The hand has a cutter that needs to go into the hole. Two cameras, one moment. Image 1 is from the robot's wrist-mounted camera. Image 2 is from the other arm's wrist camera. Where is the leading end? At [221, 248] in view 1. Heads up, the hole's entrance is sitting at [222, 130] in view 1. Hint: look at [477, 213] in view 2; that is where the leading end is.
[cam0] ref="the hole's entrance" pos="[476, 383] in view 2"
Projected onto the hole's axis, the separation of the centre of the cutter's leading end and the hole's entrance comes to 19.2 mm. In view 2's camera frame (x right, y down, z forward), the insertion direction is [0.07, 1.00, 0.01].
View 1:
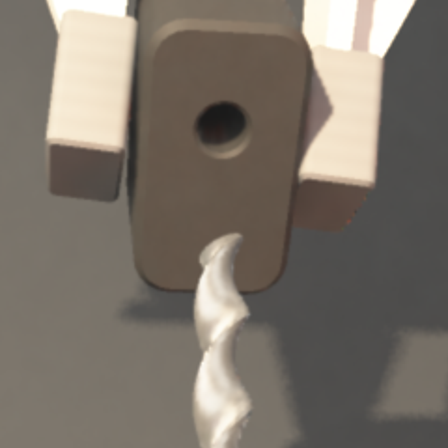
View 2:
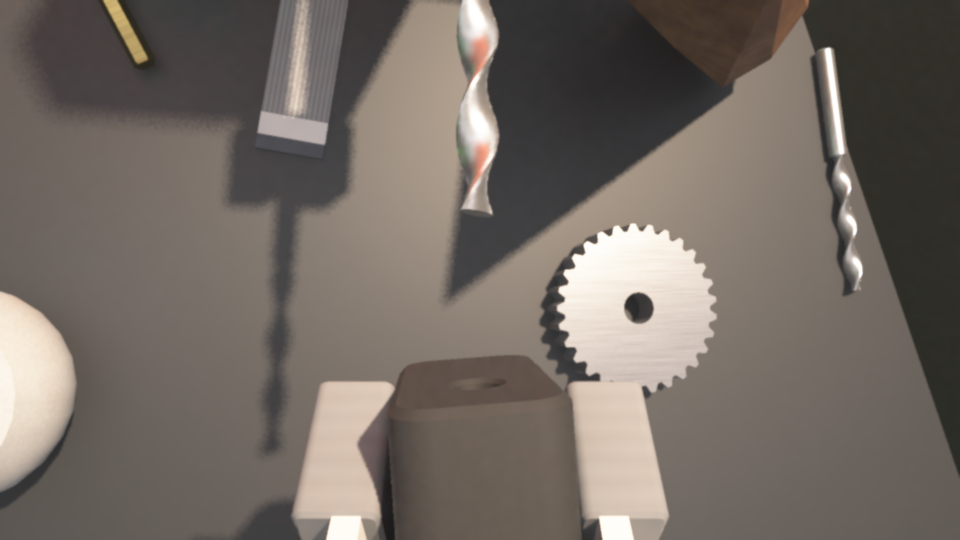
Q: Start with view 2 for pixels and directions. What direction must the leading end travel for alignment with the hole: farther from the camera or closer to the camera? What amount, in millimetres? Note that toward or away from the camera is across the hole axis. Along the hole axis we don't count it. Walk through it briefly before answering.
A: View 2: leading end at [477, 213], hole at [476, 383]
View 1: leading end at [221, 248], hole at [222, 130]
Let g be the gap along the axis, d the offset away from view 2's camera, and s the offset to the right in view 2
s ≈ 1.4 mm
In view 2 it looks 19.9 mm out along the axis: 0.98 g + 0.18 d = 19.9
In view 1 it looks 11.0 mm out along the axis: 0.36 g + 0.85 d - 0.38 s = 11.0
Solving: g = 19.3 mm, d = 5.4 mm
Final answer: closer, 5.4 mm
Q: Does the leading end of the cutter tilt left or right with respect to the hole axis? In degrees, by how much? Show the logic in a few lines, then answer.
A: Leading end at [477, 213]
20 mm back along its center line: [477, 55]
If it were straight, that would be at [465, 44]
The difference has a component of 11.6 px right
At about 8.28 px/mm, that's 11.6 / 8.28 = 1.4 mm
Its back end leans asin(1.4 / 20) = 4° that way, so its leading end points left
Final answer: left, 4°
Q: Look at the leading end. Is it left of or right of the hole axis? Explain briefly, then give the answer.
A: Leading end at [477, 213], hole at [476, 383]
Gap along the axis ≈ 19.2 mm
Pushed straight in, it lands at [487, 374]
Its miss has a component of 12.0 px right
Scale that way ≈ 8.71 px/mm
Offset = 12.0 / 8.71 = 1.4 mm
Final answer: right
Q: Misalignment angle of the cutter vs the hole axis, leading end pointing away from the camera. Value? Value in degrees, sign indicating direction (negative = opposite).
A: -10
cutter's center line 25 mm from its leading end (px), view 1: [223, 417]
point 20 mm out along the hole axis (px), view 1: [244, 203]
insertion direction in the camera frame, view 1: [-0.09, -0.56, 0.82]
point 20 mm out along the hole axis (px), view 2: [464, 203]
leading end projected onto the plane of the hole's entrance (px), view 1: [203, 174]
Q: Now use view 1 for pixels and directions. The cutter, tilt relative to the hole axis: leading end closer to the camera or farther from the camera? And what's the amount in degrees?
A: closer, 7°
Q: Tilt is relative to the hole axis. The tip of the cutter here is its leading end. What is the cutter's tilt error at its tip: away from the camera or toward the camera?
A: The tip is off by 7° toward the camera.
